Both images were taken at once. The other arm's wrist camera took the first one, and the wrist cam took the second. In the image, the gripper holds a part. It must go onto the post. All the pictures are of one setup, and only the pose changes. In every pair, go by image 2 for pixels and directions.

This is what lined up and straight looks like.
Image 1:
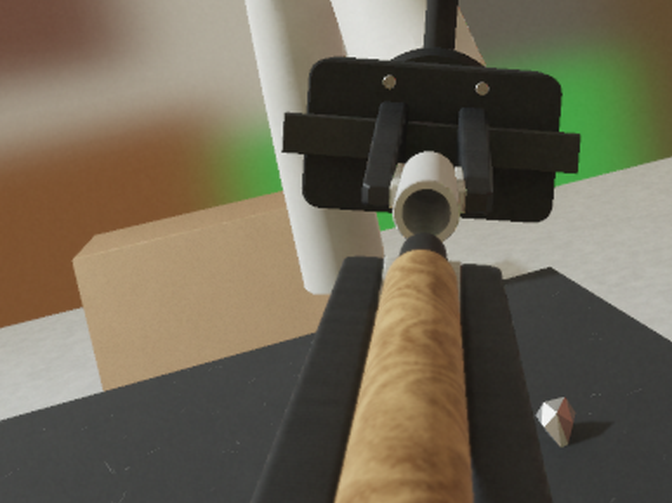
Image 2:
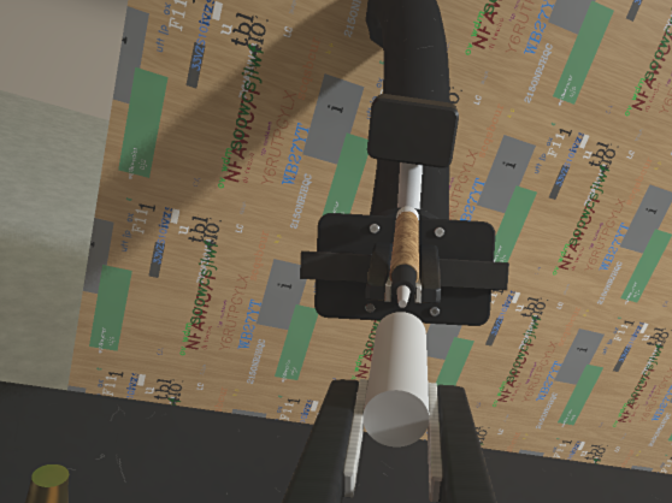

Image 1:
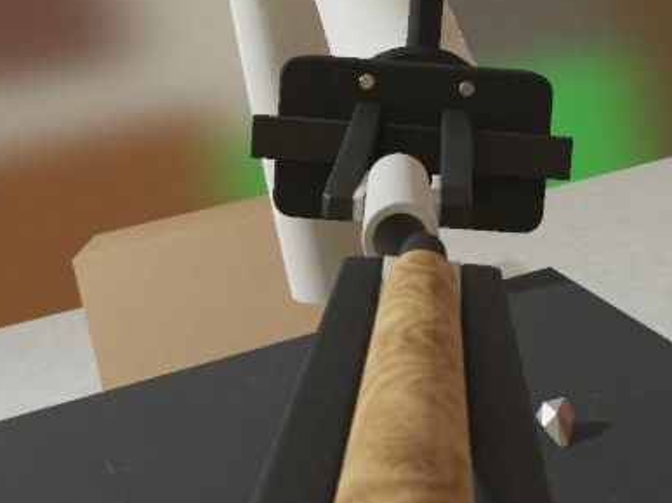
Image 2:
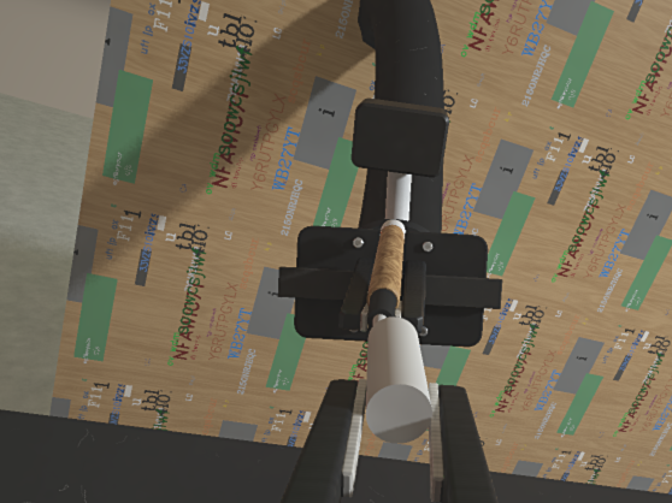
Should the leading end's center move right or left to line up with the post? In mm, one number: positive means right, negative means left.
-4.3

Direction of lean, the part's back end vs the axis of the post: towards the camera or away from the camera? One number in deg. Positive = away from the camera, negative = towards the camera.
-4.0

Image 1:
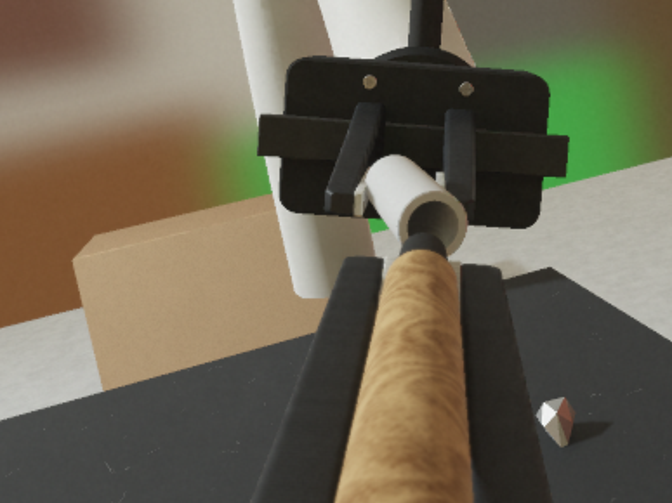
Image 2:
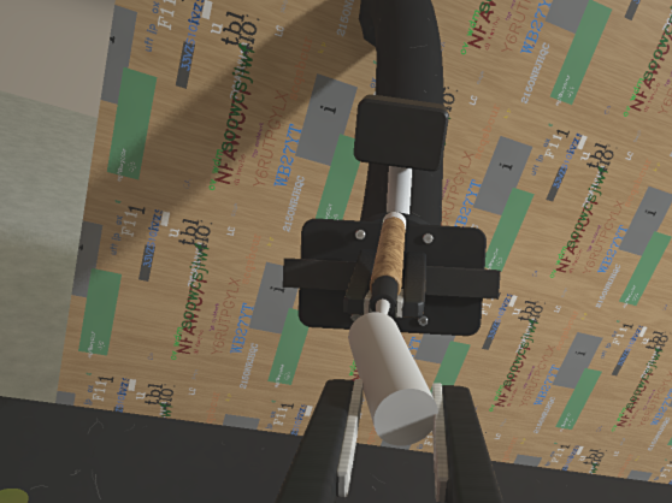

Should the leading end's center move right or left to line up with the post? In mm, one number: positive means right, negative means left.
1.5

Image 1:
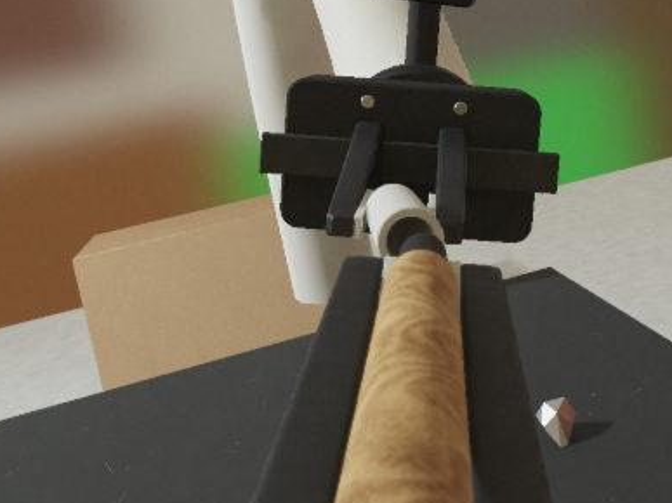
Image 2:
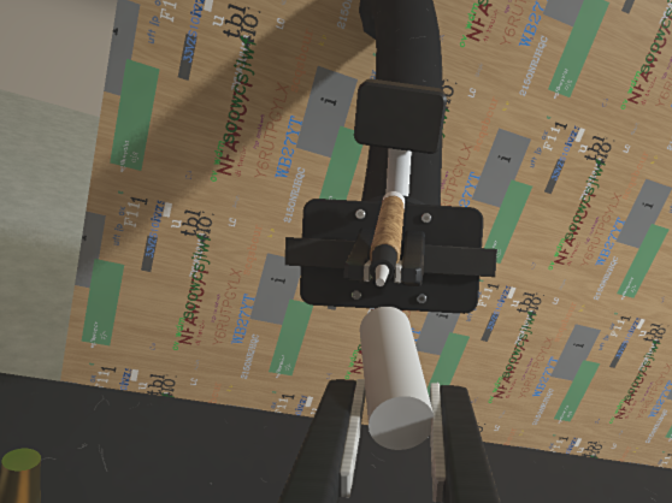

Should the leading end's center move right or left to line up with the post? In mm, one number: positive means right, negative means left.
-3.3

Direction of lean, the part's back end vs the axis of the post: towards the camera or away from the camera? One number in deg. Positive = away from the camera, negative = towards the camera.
3.4

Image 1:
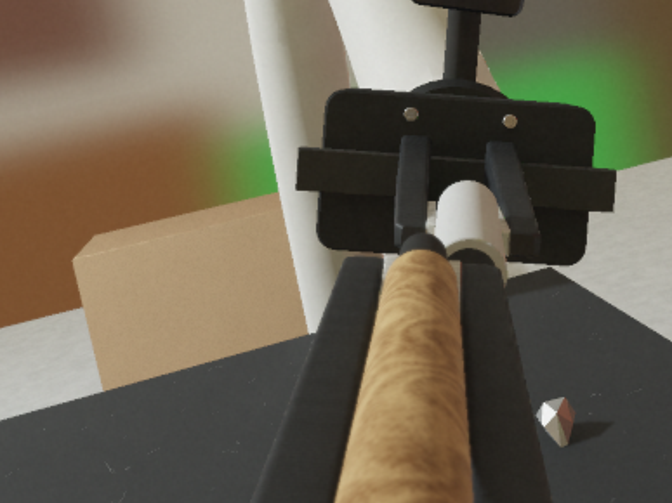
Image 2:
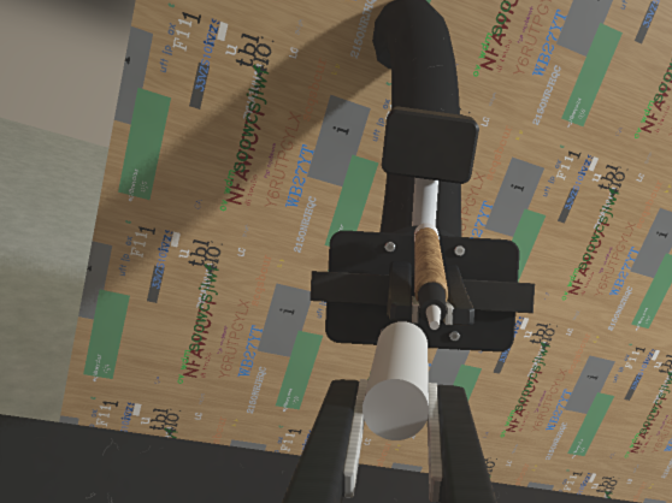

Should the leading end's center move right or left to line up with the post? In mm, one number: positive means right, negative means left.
9.1

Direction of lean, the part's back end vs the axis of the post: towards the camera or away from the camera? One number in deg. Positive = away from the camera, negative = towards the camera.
-4.6

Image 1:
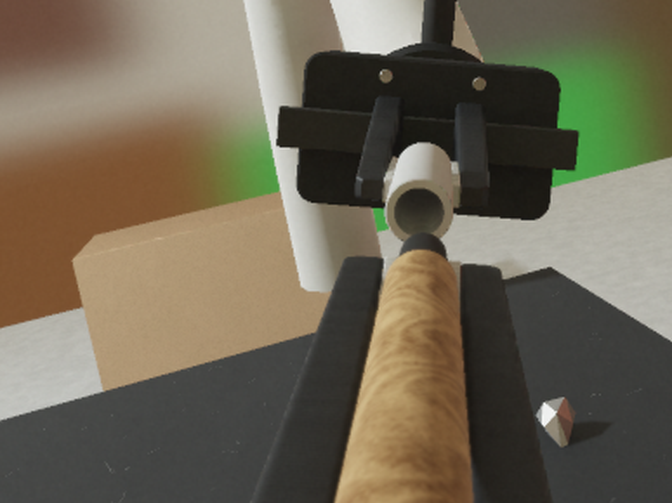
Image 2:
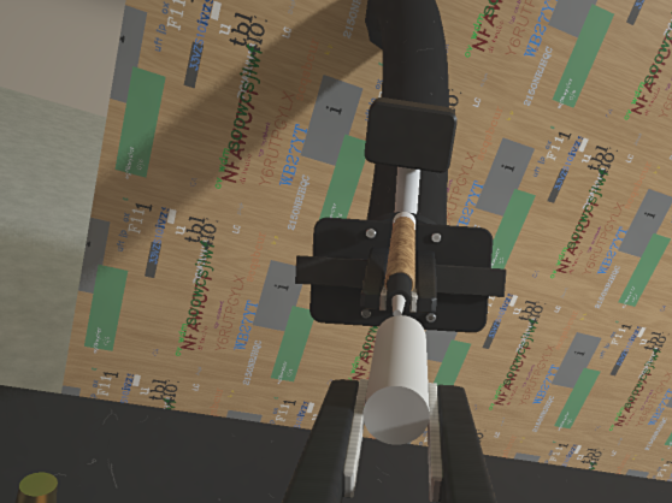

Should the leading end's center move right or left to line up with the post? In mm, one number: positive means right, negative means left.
-1.5

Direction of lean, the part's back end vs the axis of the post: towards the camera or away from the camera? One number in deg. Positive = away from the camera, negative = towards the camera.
-2.7
